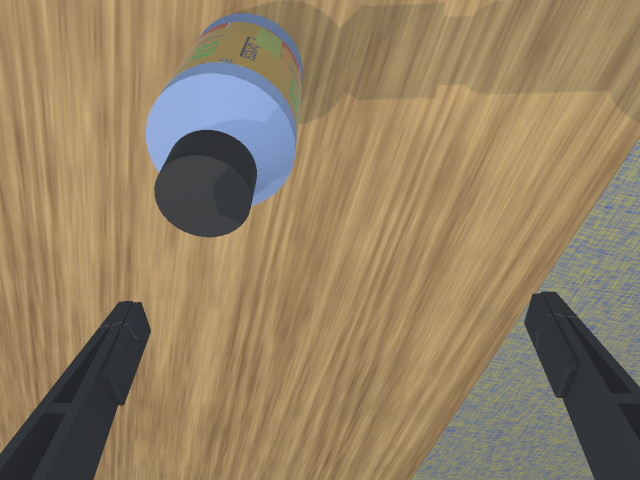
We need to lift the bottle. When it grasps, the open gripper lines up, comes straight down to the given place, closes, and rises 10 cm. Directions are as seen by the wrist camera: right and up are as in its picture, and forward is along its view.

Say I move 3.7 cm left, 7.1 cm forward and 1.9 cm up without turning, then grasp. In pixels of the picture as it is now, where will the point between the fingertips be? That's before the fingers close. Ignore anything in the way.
(224, 230)

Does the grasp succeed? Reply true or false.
false

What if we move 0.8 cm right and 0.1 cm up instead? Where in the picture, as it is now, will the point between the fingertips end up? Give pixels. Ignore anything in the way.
(372, 308)

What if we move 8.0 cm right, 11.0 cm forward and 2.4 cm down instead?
(512, 331)
